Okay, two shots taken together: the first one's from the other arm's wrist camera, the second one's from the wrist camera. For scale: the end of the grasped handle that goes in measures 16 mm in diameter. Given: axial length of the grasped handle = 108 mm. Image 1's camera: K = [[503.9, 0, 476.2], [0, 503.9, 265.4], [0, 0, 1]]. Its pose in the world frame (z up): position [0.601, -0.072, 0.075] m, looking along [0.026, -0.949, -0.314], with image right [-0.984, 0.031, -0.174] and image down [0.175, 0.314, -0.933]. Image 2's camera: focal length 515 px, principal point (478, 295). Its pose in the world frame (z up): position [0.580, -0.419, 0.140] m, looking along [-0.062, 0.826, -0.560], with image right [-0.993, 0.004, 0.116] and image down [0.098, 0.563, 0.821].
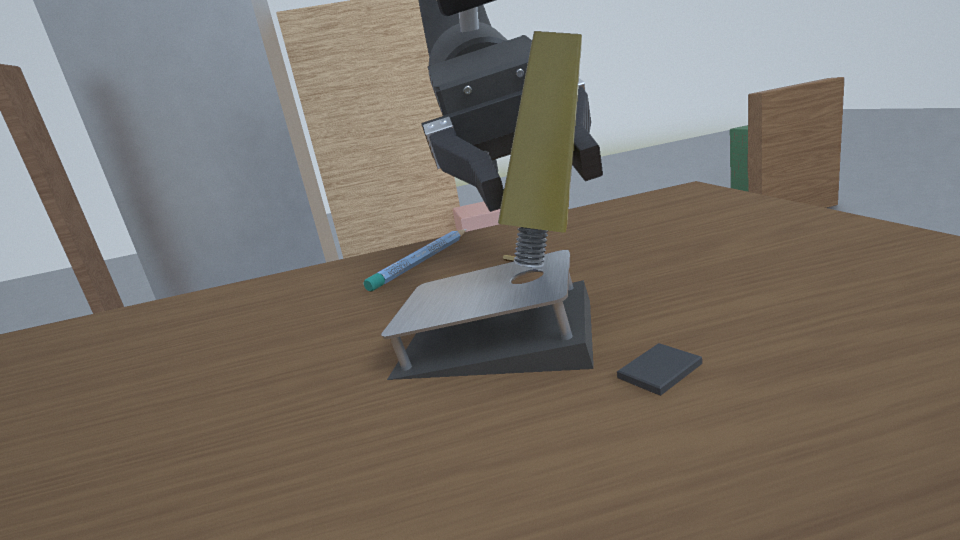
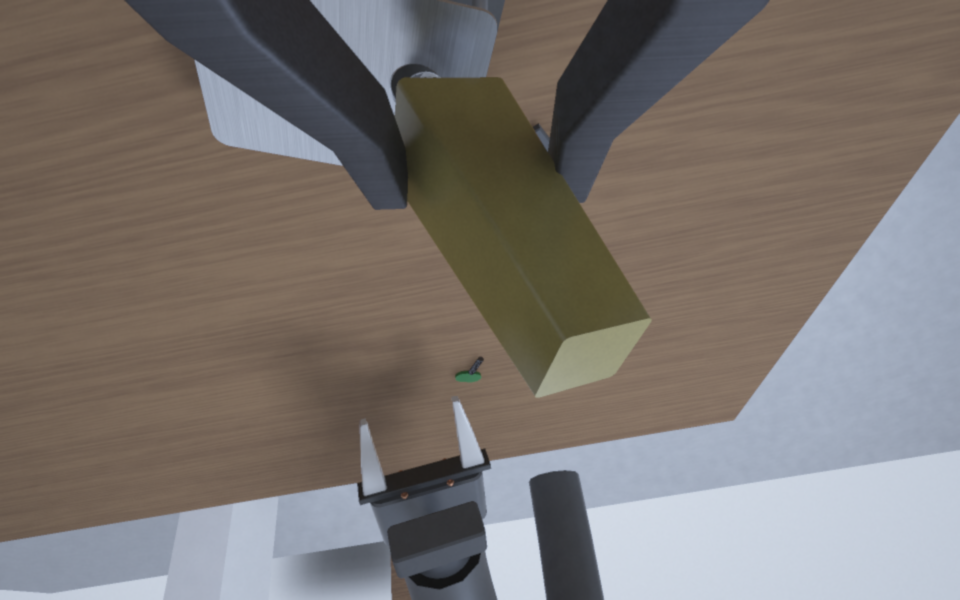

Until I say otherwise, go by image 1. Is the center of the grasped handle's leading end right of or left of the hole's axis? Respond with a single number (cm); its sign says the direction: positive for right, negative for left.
0.26

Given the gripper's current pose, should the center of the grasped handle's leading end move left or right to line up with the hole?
Left

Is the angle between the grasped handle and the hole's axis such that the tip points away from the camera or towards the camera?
Towards

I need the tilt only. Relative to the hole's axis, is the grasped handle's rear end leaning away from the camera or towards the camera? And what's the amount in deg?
Away, 3°

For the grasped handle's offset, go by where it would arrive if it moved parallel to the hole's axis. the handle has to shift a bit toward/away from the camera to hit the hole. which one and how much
toward, 2.0 mm

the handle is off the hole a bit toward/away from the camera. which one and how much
away, 2.0 mm

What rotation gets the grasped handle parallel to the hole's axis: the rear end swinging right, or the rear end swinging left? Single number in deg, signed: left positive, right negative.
23

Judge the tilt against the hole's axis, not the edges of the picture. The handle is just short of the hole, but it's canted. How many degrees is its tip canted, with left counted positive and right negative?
+23°
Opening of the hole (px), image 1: (526, 276)
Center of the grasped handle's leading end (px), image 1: (528, 264)
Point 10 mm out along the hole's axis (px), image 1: (521, 258)
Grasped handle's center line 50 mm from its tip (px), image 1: (541, 165)
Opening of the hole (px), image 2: (416, 89)
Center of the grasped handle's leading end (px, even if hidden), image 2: (422, 94)
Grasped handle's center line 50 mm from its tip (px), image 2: (482, 187)
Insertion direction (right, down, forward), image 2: [0.02, -0.81, 0.59]
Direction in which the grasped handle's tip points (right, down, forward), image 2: [-0.38, -0.73, 0.57]
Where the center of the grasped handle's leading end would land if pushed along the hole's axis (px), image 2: (424, 84)
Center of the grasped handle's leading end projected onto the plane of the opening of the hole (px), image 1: (531, 273)

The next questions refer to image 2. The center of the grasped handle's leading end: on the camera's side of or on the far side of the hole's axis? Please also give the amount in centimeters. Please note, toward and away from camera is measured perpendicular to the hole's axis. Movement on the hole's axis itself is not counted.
Camera's side, 0.24 cm

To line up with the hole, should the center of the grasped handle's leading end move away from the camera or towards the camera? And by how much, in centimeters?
Away, 0.24 cm
